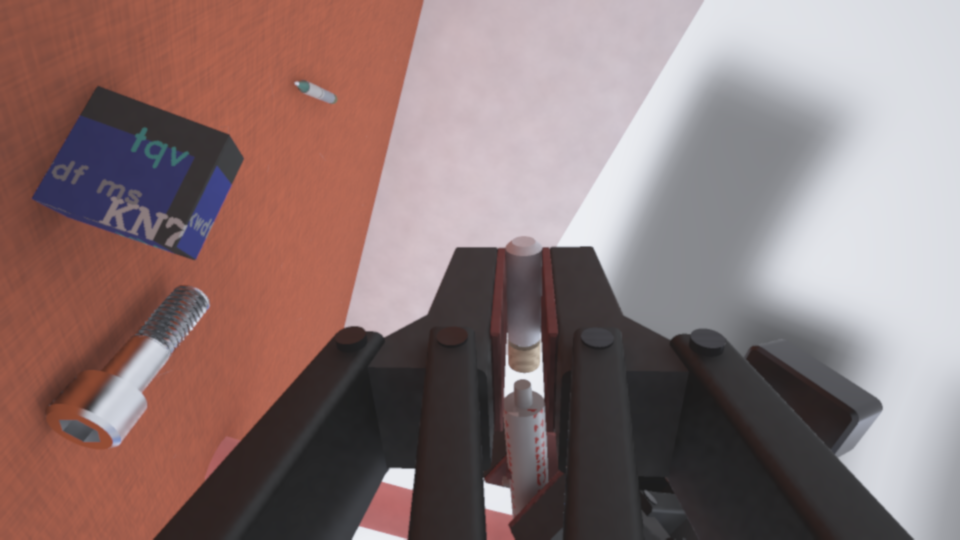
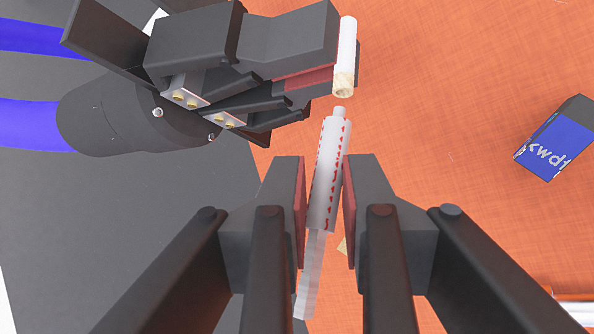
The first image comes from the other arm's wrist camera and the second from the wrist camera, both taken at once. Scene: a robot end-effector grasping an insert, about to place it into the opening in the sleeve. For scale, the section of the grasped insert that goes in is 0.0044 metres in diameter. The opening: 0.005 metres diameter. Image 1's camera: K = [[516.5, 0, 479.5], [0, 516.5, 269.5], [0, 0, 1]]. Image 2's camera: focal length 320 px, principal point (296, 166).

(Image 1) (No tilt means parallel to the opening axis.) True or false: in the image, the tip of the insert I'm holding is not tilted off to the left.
False
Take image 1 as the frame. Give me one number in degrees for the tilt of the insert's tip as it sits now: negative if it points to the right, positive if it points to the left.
+3°
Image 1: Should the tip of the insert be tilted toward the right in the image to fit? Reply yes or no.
yes
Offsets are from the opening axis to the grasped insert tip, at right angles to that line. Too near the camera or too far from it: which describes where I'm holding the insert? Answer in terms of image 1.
Too near the camera.
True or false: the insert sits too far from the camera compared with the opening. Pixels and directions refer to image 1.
False
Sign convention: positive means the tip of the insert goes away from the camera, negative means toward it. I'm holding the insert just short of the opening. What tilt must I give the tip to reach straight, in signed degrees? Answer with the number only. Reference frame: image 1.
-5
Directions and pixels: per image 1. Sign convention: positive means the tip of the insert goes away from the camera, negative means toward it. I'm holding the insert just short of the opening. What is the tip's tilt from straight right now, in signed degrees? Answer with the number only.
5
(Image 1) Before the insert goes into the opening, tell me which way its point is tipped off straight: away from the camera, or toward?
Away
